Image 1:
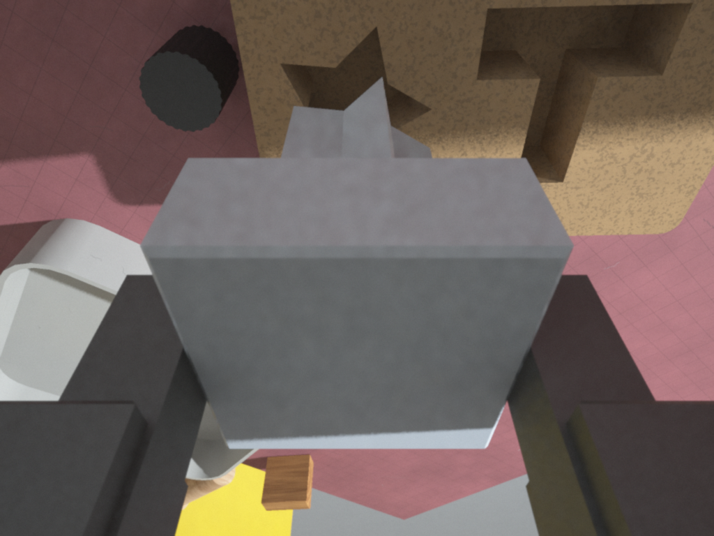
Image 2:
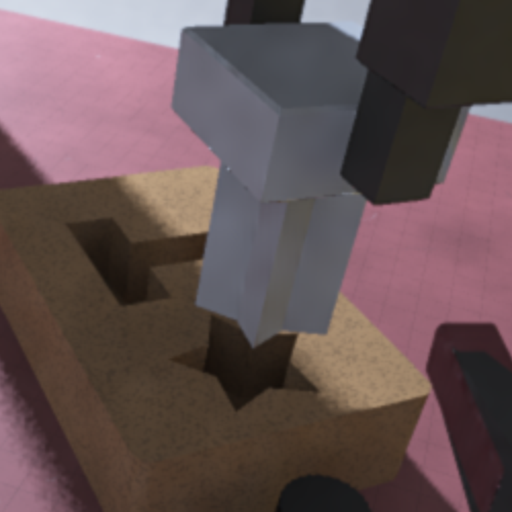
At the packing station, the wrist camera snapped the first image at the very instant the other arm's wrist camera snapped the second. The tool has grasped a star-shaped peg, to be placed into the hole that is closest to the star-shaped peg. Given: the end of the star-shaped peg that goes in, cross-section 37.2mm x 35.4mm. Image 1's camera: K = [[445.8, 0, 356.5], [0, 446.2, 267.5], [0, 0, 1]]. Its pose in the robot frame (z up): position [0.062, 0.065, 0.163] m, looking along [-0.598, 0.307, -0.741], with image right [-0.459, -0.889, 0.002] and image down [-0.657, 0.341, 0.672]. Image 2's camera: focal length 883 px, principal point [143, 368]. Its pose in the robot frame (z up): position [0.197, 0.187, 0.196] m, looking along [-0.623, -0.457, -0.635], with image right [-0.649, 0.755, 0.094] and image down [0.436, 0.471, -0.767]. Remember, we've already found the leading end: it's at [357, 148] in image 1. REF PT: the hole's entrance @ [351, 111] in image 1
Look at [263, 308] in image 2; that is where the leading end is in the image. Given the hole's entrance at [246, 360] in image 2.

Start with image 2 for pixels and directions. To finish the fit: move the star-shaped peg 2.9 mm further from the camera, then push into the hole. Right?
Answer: No. That move goes the wrong way. Shift the star-shaped peg 2.9 mm nearer to the camera. Then slide it straight in.
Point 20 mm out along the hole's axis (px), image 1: [350, 143]
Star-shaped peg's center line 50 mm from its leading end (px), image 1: [357, 278]
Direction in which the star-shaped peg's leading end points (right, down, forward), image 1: [0.00, -0.68, 0.73]
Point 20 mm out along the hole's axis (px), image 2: [259, 305]
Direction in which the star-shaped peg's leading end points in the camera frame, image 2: [-0.11, 0.77, 0.63]
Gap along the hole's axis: 17.3 mm
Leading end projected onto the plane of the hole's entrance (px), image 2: [252, 355]
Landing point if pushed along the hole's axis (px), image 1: [356, 120]
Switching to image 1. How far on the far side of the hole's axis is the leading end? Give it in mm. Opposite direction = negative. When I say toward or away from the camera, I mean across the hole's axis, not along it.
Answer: 2.7
